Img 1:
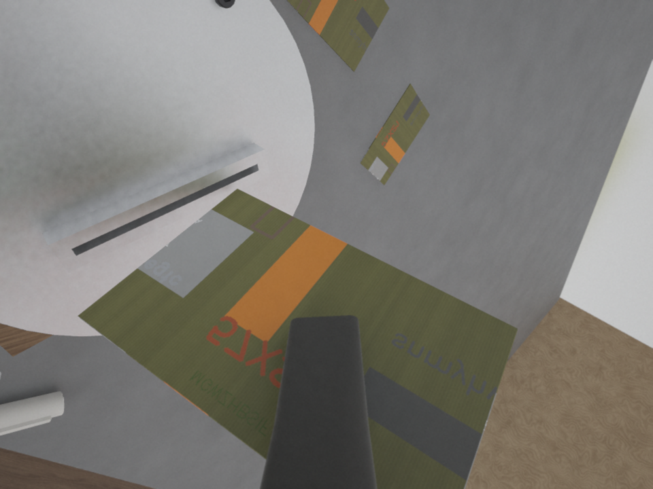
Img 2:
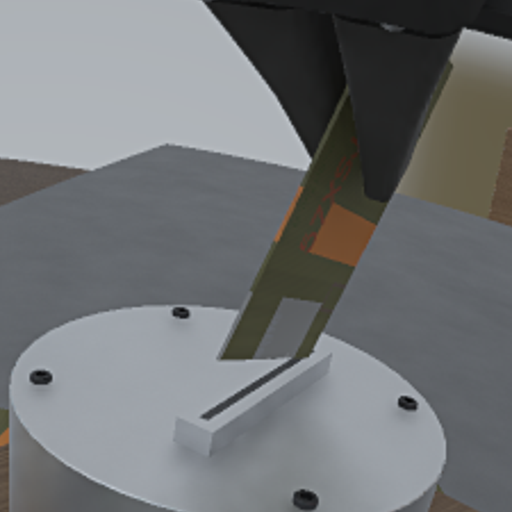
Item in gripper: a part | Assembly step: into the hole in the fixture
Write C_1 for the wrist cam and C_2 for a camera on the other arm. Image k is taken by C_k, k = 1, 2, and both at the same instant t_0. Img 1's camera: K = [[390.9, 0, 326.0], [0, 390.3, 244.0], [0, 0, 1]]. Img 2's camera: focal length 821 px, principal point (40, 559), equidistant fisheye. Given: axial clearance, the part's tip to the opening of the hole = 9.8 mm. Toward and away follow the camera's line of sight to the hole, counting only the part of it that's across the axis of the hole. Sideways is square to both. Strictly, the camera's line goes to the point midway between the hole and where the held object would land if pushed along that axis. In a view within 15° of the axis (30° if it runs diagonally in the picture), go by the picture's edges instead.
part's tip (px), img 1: (169, 243)
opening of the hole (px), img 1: (176, 205)
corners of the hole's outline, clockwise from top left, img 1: (71, 249), (257, 163), (258, 170), (76, 256)
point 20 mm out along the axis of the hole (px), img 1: (209, 237)
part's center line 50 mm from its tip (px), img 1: (328, 338)
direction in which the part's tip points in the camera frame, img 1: [-0.85, -0.43, 0.31]
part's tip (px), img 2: (268, 358)
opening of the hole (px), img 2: (263, 380)
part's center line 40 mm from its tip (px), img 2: (345, 205)
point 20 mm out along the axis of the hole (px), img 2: (276, 305)
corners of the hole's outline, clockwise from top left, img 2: (198, 416), (307, 348), (315, 351), (207, 420)
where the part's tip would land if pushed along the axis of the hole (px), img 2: (261, 395)
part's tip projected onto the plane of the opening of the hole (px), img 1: (155, 227)
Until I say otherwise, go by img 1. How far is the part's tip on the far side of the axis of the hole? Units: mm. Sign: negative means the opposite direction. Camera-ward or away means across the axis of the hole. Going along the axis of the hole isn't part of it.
1
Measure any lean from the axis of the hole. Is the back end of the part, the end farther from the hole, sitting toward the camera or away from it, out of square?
Away from it
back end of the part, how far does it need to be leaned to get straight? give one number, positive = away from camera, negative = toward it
-15.0°
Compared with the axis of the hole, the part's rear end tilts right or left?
right
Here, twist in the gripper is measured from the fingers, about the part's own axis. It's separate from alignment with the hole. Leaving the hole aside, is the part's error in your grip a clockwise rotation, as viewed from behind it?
No
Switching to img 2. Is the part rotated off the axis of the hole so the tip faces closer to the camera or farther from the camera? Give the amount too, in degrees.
closer, 11.8°
